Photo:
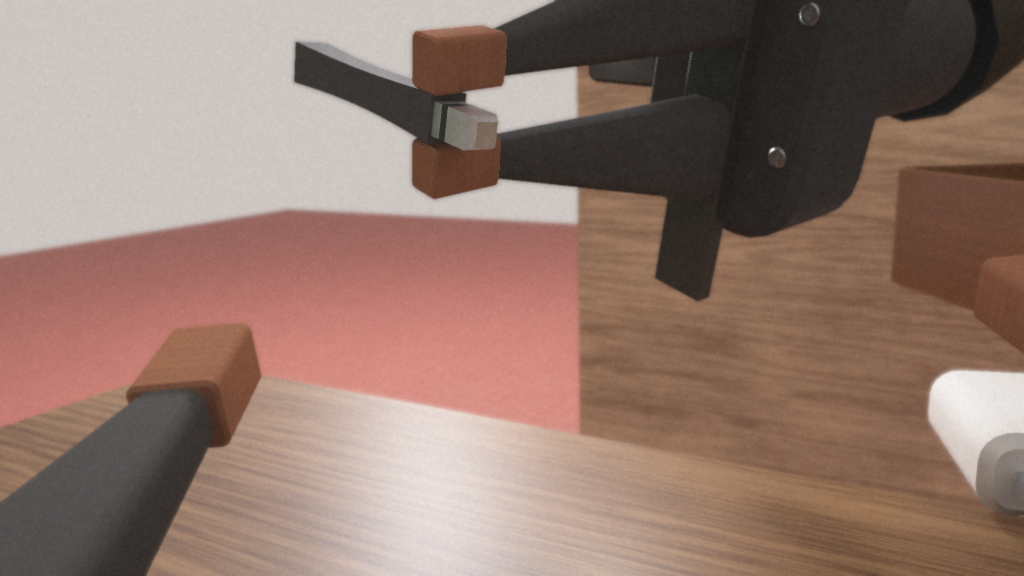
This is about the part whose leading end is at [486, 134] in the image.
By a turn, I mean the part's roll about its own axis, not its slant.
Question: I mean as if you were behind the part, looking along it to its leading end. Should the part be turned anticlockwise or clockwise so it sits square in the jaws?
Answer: Clockwise
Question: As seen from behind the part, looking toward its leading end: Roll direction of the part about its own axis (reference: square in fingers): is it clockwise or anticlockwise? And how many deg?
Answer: Anticlockwise, 7.2 deg
